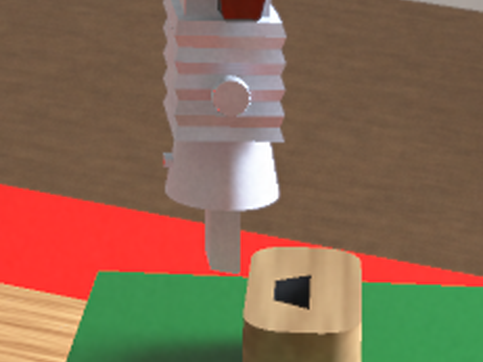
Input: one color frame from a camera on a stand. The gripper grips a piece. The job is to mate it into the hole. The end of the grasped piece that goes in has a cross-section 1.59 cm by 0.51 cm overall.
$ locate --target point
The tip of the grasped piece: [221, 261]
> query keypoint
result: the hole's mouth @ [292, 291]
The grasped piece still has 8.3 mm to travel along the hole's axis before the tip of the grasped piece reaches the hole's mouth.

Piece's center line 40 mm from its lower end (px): [222, 50]
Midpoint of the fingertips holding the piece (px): [230, 1]
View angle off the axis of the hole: 69°
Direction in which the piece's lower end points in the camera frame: [-0.09, 0.92, 0.38]
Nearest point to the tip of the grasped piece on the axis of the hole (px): [293, 250]
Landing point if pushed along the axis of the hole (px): [220, 302]

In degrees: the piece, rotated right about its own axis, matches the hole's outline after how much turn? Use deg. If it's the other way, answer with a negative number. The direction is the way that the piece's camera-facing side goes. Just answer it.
-9

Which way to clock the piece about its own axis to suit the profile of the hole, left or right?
Left

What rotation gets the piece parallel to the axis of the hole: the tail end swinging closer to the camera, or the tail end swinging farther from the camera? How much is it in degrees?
0°

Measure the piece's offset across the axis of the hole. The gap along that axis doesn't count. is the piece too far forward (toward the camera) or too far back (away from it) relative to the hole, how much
too far forward, 7 mm
